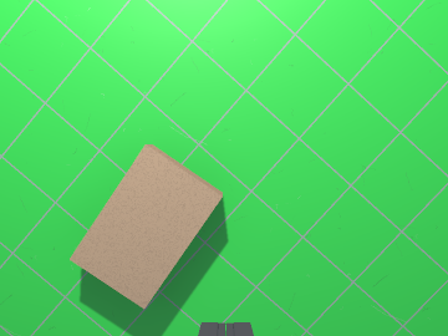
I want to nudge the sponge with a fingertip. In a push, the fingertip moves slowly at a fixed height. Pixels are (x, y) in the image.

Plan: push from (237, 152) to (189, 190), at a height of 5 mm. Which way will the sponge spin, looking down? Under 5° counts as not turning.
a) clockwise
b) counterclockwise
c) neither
c
